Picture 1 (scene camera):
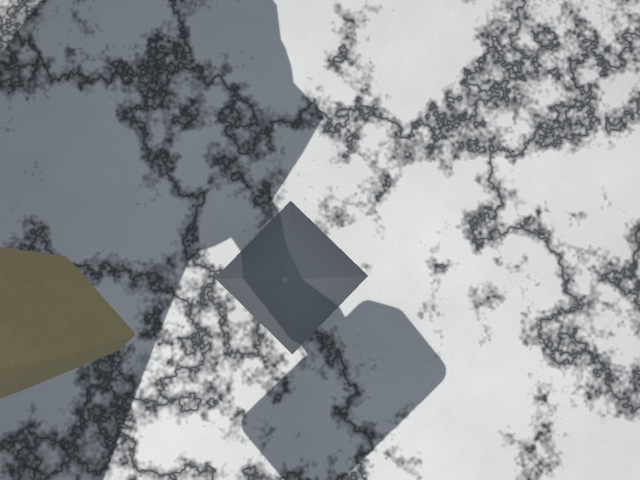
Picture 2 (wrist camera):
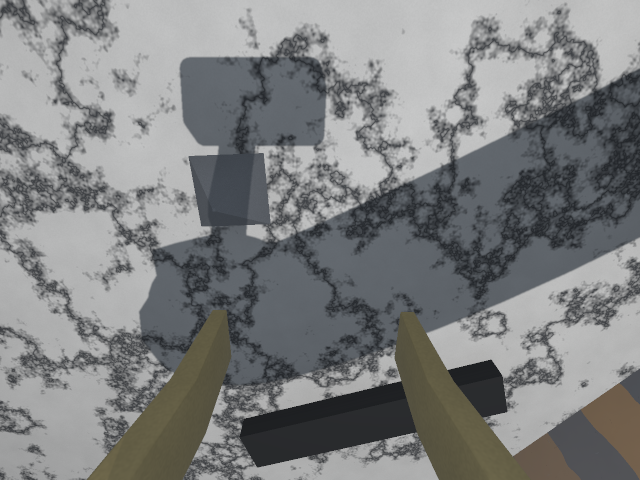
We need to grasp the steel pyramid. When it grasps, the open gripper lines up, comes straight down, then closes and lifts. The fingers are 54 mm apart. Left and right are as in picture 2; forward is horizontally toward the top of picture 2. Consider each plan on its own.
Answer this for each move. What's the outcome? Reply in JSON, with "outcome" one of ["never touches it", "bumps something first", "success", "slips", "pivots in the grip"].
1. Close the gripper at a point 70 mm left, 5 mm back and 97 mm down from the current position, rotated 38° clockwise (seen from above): {"outcome": "never touches it"}
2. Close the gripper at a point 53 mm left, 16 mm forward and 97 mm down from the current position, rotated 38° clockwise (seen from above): {"outcome": "slips"}
